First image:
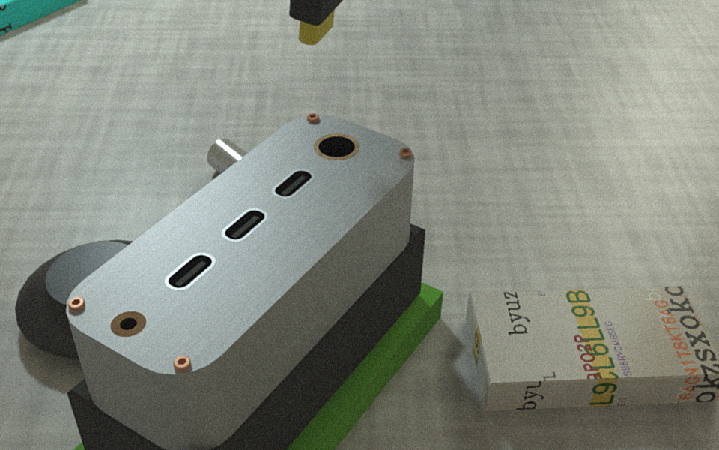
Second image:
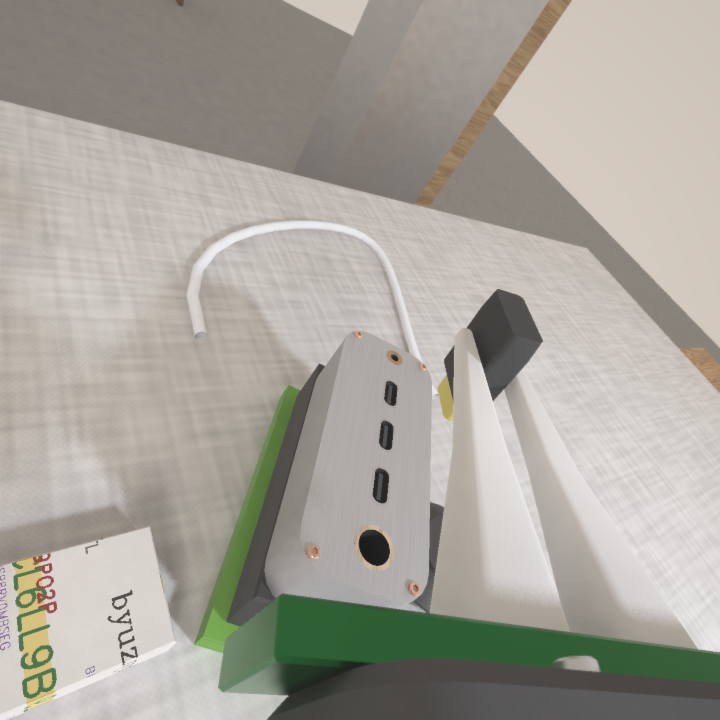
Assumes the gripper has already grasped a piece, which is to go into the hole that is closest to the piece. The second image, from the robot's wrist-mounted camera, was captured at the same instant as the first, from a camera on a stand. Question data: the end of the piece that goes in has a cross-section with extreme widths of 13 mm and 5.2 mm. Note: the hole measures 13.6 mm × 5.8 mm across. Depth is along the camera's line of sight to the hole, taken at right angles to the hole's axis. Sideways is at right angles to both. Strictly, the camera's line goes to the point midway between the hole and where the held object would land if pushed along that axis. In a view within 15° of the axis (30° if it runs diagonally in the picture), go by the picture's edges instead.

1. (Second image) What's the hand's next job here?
Tilt the piece's tail end 6° toward the bottom of the picture and 4° to the far side, pivoting on its tip. Twist it 10° clockwise, as seen from its tail end. Move the piece 5 mm toward the bottom of the picture and 6 mm to the far side. Then guide it straight in.

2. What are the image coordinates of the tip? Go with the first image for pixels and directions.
x=315, y=32

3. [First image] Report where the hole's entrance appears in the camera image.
x=293, y=183

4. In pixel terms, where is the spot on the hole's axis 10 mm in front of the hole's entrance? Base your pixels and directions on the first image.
x=292, y=155

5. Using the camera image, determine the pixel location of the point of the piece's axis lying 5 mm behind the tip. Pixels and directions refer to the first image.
x=317, y=15

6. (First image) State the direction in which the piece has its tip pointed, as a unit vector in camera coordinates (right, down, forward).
[-0.12, 0.71, 0.70]

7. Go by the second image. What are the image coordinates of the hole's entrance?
x=381, y=485

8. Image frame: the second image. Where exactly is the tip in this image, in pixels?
x=448, y=403

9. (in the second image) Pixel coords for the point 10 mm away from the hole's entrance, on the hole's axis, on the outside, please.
x=396, y=472

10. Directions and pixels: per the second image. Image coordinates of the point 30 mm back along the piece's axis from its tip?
x=510, y=324

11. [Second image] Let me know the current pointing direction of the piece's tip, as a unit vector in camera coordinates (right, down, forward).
[-0.36, 0.67, 0.65]

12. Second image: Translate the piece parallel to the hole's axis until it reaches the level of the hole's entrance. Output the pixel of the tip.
x=361, y=483

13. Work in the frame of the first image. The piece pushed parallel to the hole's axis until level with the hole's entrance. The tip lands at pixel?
x=319, y=187

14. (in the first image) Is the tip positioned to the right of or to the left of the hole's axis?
Right

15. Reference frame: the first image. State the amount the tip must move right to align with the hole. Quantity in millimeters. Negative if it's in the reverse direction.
-7
